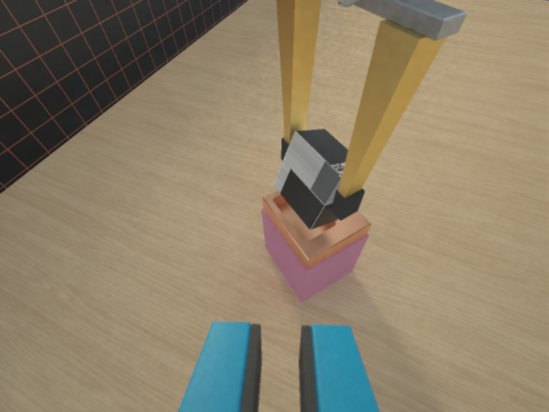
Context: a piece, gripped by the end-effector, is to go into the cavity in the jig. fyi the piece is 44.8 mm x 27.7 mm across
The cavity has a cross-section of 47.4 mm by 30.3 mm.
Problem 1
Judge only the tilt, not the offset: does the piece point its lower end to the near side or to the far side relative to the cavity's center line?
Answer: Near side

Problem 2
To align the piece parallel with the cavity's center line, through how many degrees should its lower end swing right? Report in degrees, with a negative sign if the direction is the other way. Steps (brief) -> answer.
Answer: Lower end at (304, 202)
30 mm back along its center line: (321, 169)
If it were straight, that would be at (307, 174)
The difference has a component of 14.1 px right
At about 1.59 px/mm, that's 14.1 / 1.59 = 8.9 mm
Its upper end leans asin(8.9 / 30) = 17° that way, so its lower end points left
Answer: +17

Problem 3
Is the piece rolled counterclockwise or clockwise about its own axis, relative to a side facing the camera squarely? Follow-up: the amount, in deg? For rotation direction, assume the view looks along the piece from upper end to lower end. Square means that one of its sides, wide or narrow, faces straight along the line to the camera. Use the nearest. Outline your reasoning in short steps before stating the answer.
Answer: Across its lower end, its midline runs from (287, 182) to (323, 224)
Square to the camera, that would run from (277, 188) to (332, 216)
So it's rolled about 33° clockwise
Answer: Clockwise, 33 degrees

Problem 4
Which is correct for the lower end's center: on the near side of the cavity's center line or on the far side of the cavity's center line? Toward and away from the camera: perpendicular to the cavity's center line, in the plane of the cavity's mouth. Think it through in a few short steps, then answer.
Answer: Lower end at (304, 202), cavity at (303, 211)
Gap along the axis ≈ 21.2 mm
Pushed straight in, it lands at (303, 219)
Its miss has a component of 8.1 px to the near side
Scale that way ≈ 1.06 px/mm
Offset = 8.1 / 1.06 = 7.6 mm
Answer: Near side
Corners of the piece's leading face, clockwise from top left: (273, 185), (300, 180), (336, 220), (309, 229)
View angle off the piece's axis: 52 degrees
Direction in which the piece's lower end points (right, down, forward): [-0.30, 0.69, 0.66]
